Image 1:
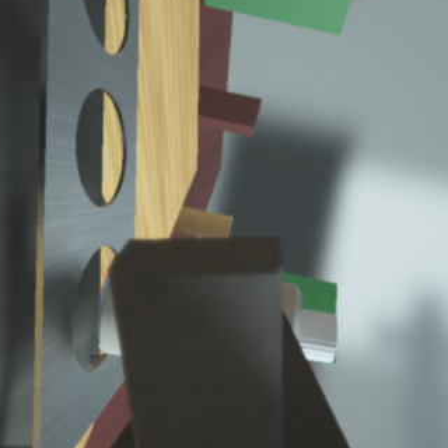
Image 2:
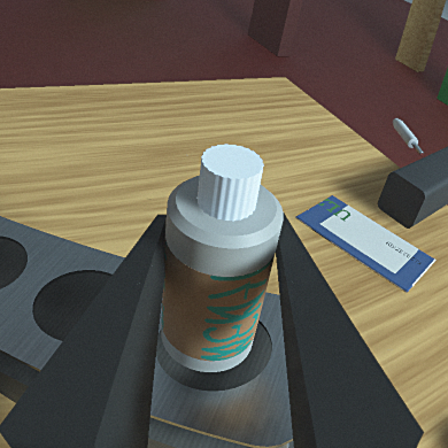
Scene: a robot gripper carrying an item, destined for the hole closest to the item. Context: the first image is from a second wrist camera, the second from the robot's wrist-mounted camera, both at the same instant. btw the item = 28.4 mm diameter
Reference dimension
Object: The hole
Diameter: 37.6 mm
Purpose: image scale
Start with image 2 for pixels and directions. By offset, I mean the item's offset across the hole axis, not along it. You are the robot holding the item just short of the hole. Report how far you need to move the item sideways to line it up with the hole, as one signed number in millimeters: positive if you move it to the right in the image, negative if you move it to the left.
+2.0 mm

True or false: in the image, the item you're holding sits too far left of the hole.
True

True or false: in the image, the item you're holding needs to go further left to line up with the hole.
False

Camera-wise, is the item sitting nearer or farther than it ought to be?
nearer

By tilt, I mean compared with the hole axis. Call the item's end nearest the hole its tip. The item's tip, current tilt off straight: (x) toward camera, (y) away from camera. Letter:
y

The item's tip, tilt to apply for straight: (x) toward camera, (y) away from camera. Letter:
x

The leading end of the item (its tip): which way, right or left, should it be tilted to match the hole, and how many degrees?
Right, 7°

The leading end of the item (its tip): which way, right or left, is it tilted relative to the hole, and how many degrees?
Left, 7°

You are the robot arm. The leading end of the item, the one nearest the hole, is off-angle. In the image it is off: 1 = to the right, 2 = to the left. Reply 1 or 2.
2
